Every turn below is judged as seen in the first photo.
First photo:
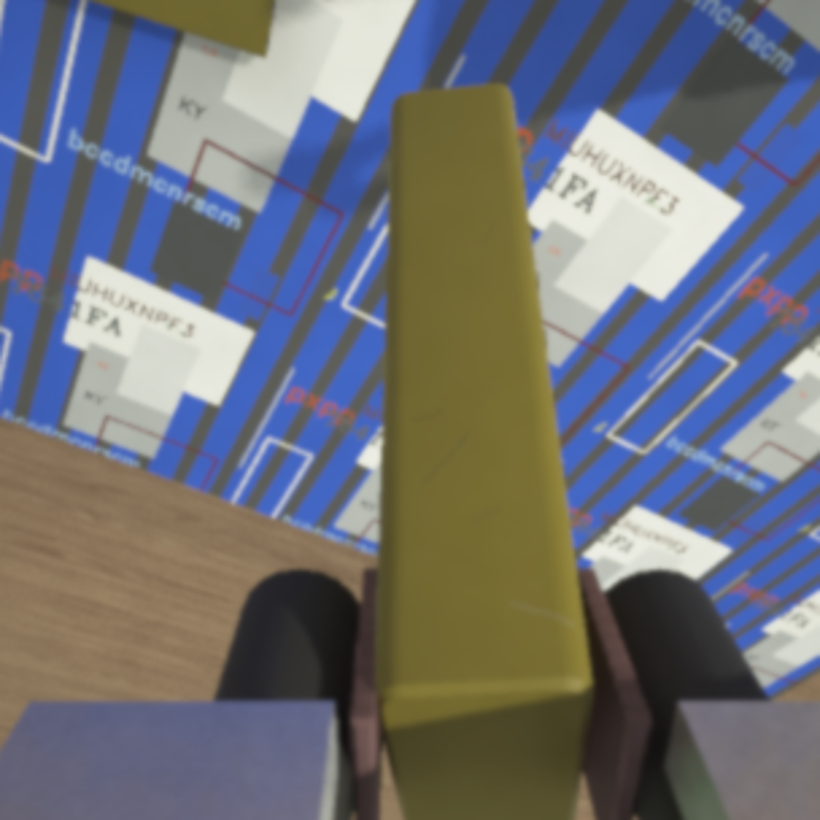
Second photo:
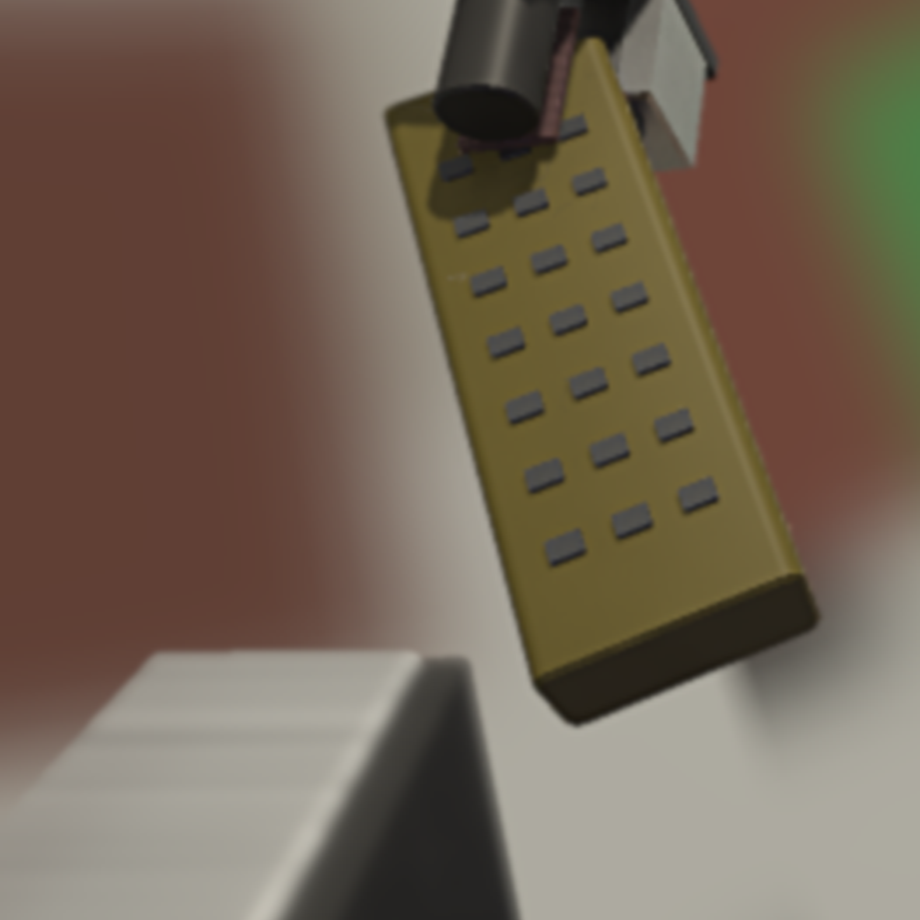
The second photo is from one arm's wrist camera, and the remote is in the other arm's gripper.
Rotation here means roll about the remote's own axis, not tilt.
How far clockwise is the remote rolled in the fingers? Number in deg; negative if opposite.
-6
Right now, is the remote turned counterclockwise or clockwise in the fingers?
Counterclockwise
